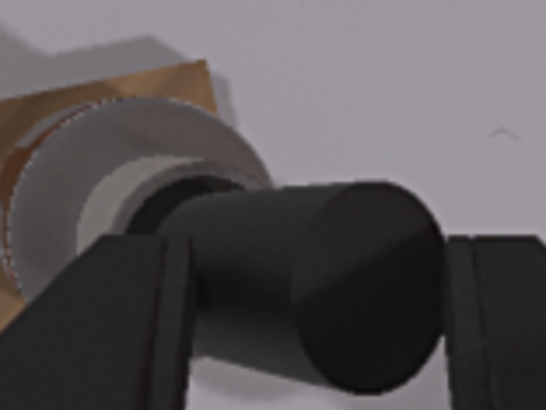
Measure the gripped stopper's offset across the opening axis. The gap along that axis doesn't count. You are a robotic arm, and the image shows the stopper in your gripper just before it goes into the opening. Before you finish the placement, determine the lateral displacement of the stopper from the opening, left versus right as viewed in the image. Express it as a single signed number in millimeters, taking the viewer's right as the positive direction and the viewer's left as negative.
-1.4 mm
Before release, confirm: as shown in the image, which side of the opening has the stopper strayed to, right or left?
Left
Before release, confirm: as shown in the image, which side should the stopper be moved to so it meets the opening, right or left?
Right
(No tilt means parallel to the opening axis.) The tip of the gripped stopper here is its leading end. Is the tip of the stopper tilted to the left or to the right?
The tip is tilted to the left.
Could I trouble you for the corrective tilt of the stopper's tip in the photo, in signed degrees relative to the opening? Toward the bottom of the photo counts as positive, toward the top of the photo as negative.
-2°
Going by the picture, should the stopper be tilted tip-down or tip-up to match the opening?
tip-up
